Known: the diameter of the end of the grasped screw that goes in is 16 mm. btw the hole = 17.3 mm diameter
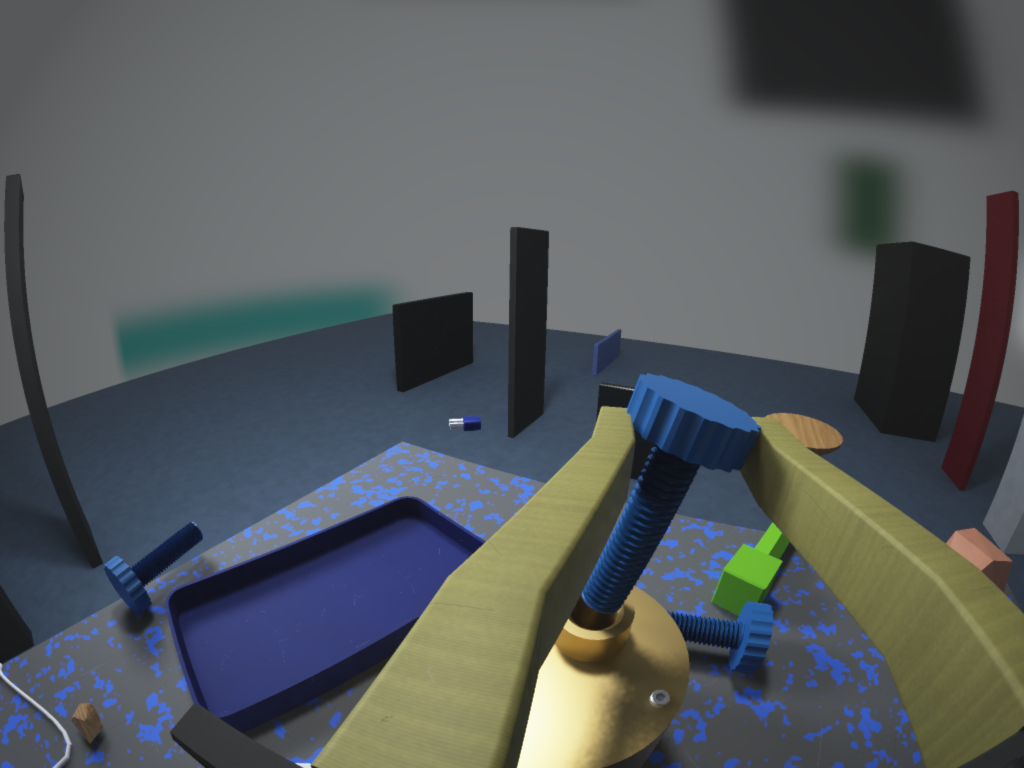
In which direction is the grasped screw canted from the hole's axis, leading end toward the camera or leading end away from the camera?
Toward
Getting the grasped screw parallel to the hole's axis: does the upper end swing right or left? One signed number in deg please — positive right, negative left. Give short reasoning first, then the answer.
Leading end at [601, 598]
50 mm back along its center line: [663, 484]
If it were straight, that would be at [621, 480]
The difference has a component of 42.6 px right
At about 3.33 px/mm, that's 42.6 / 3.33 = 12.8 mm
Its upper end leans asin(12.8 / 50) = 15° that way, so its leading end points left
Final answer: -15
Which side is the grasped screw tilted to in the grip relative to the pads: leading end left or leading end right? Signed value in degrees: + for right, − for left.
-15
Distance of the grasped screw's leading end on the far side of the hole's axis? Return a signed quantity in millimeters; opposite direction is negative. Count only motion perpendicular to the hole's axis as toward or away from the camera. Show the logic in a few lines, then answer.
Leading end at [601, 598], hole at [594, 608]
Gap along the axis ≈ 4.0 mm
Pushed straight in, it lands at [599, 605]
Its miss has a component of 3.7 px away from the camera
Scale that way ≈ 1.99 px/mm
Offset = 3.7 / 1.99 = 1.9 mm
Final answer: 1.9
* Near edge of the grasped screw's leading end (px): [598, 612]
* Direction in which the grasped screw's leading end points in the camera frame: [-0.28, 0.92, 0.28]
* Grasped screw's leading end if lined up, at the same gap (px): [596, 601]
